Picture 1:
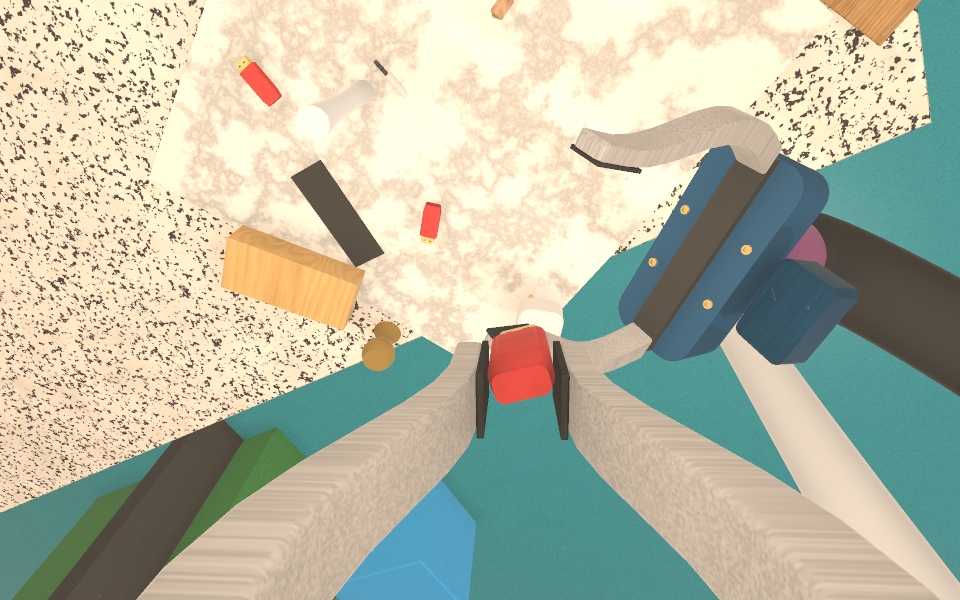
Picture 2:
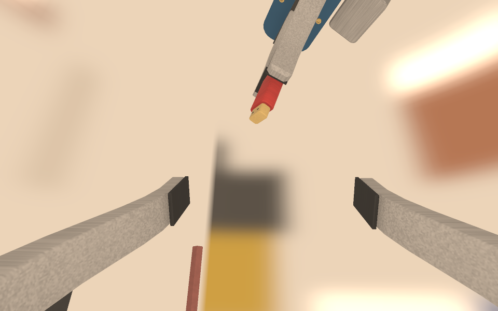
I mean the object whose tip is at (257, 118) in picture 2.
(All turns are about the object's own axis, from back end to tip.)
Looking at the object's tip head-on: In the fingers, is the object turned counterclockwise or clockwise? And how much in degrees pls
clockwise, 15°
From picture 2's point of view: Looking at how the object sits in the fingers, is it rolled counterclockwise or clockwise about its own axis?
clockwise
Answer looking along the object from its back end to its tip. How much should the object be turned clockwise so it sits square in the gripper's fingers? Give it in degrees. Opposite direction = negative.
15
